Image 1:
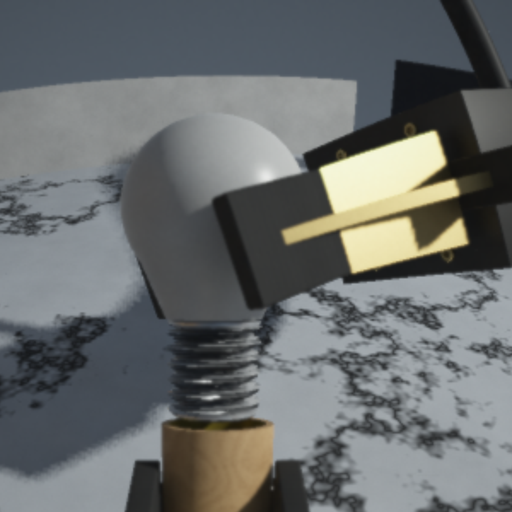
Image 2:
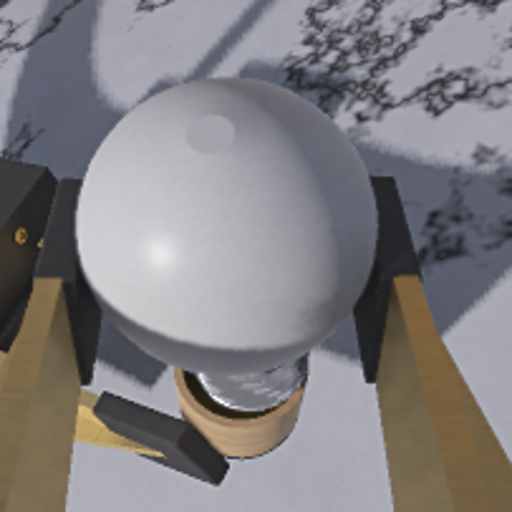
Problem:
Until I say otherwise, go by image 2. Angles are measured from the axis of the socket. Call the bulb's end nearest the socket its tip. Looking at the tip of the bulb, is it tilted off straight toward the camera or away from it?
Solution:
Toward
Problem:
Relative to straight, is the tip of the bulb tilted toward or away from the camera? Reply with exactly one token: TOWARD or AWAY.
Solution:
TOWARD
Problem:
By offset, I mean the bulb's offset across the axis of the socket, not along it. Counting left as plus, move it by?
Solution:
2.4 mm
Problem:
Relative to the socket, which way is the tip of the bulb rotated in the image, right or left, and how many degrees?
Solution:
Right, 6 degrees
